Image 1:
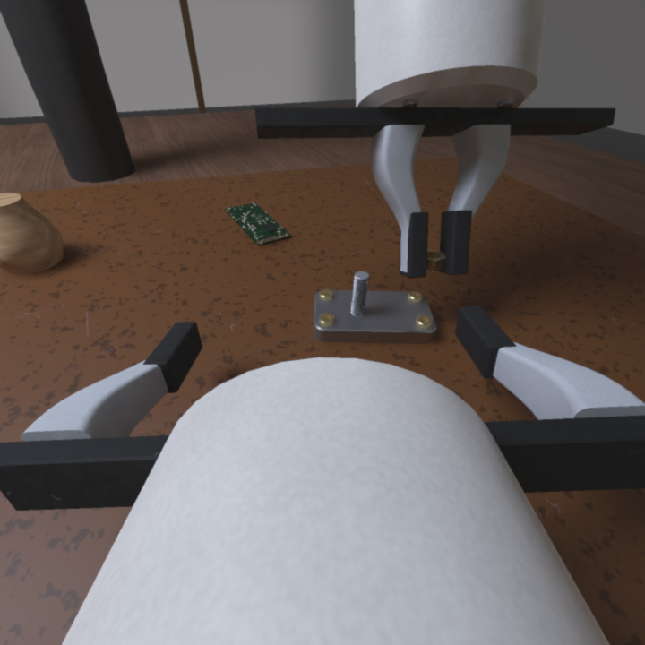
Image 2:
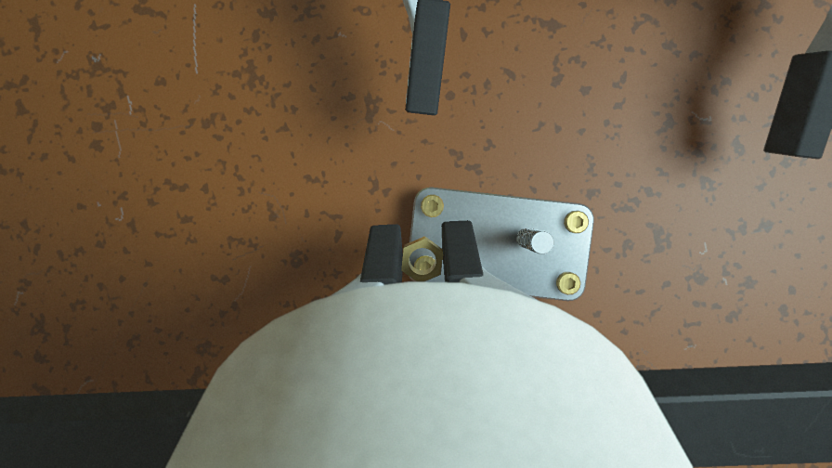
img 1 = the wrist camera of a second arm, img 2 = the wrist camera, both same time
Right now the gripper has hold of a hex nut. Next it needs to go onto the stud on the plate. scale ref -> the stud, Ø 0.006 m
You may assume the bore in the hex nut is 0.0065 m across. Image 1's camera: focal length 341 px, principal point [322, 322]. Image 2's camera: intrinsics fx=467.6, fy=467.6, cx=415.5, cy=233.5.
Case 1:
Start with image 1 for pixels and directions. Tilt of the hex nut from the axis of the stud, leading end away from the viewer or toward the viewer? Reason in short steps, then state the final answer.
If it were straight, the hex nut would be seen about 60° from end-on
It's seen about 64° from end-on
Its back end leans 64 - 60 = 4° away from the viewer, so its leading end points toward the viewer
Answer: toward
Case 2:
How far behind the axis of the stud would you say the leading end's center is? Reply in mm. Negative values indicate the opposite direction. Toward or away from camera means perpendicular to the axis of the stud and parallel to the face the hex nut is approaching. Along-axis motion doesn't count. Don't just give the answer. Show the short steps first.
Image 1: leading end at [430, 266], stud at [361, 274]
Image 2: leading end at [422, 257], stud at [542, 242]
Let g be the gap along the axis, d the offset away from image 1's camera, and s the offset to the right in image 1
s ≈ 26.6 mm
In image 1 it looks 6.7 mm out along the axis: 0.84 g + 0.54 d - 0.06 s = 6.7
In image 2 it looks 11.7 mm across the axis (down is positive): 0.99 d - 0.1 s = 11.7
Solving: g = 0.6 mm, d = 14.5 mm
Answer: 14.5
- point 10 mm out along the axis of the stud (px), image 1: [364, 253]
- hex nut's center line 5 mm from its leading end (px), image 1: [432, 255]
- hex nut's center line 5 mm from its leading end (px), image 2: [422, 261]
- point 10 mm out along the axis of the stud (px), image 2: [553, 245]
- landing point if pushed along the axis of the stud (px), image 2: [422, 257]
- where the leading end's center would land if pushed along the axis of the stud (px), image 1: [429, 267]
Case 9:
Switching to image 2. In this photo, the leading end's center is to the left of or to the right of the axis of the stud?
left
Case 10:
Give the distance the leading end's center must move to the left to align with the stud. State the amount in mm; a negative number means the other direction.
-30.1
